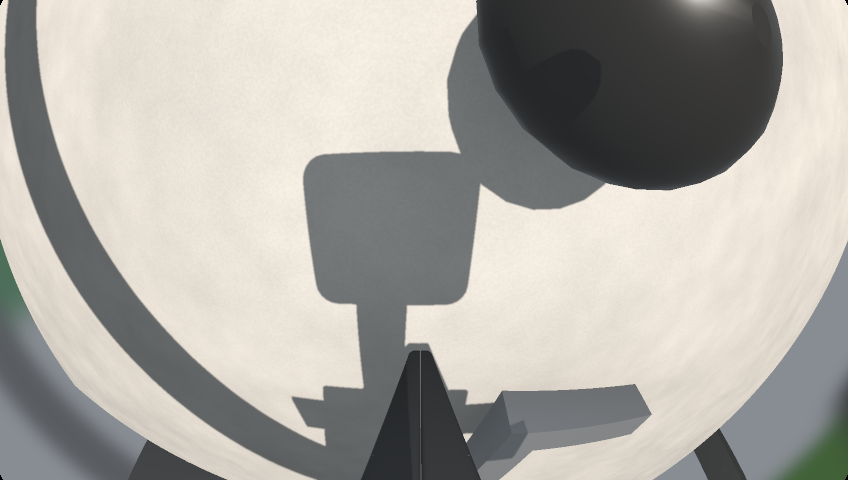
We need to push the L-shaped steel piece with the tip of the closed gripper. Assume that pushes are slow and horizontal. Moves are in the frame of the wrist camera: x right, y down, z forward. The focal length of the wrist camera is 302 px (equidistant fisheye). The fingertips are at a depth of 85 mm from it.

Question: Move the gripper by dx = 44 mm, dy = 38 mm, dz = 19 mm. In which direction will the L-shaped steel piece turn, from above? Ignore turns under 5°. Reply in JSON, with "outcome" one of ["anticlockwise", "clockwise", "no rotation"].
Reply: {"outcome": "no rotation"}

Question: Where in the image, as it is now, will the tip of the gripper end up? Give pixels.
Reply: (529, 414)

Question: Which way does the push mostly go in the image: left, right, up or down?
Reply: right

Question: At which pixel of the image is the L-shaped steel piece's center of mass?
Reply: (547, 430)

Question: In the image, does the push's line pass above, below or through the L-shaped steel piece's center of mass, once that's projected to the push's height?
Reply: Through it

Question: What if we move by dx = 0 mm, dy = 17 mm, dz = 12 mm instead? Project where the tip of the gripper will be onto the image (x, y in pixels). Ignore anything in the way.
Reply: (420, 385)

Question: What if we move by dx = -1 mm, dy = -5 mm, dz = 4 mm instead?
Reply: (417, 335)

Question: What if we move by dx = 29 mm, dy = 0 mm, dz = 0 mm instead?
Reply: (517, 351)
